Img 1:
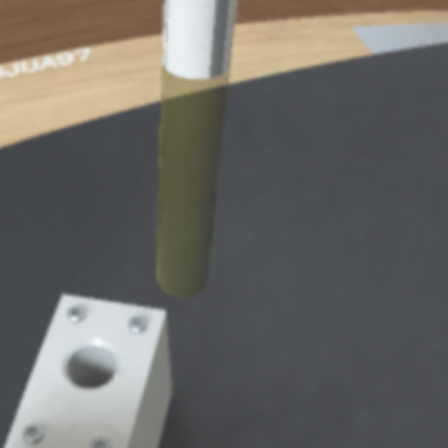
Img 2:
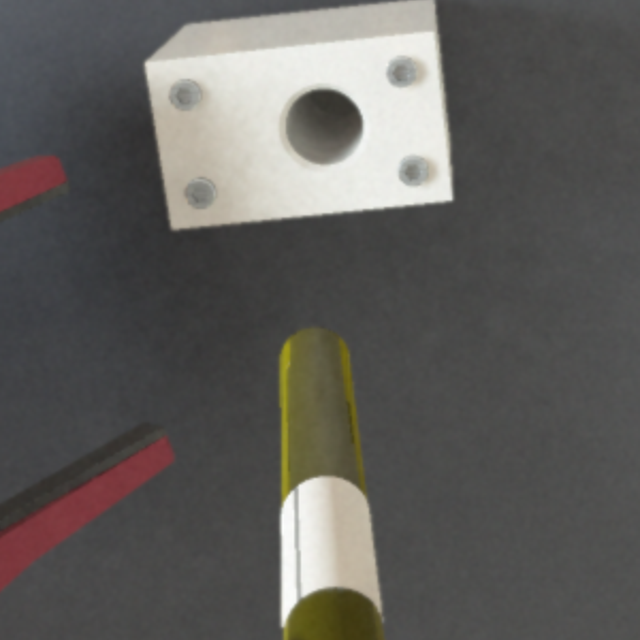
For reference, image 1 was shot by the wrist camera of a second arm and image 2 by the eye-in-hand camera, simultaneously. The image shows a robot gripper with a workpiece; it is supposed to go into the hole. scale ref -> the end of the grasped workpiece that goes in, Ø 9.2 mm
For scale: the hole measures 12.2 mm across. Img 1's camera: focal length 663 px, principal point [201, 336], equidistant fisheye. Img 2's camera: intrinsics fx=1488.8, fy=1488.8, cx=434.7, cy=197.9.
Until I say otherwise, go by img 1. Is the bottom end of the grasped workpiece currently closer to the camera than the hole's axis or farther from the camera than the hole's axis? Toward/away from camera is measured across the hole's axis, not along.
Closer
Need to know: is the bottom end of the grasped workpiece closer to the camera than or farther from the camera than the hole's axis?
Closer
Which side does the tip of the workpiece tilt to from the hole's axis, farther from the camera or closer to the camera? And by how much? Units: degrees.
Closer, 4.2°
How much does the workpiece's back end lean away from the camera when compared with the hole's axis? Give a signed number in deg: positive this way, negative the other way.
4.2
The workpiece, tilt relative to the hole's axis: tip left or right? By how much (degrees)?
Left, 4.7°
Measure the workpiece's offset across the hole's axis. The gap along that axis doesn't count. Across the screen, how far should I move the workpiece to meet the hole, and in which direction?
21 mm to the left
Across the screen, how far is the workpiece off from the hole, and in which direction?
21 mm to the right
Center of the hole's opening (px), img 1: [91, 364]
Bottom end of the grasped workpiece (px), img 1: [181, 279]
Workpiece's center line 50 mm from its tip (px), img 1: [200, 14]
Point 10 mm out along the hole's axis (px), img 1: [85, 340]
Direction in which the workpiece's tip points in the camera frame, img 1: [-0.07, 0.63, 0.77]
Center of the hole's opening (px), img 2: [324, 128]
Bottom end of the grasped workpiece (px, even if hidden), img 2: [314, 356]
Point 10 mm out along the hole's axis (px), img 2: [319, 142]
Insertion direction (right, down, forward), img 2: [0.00, -0.26, 0.97]
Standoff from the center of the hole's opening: 38 mm
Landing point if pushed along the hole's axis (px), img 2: [333, 269]
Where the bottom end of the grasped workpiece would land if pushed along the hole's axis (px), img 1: [186, 386]
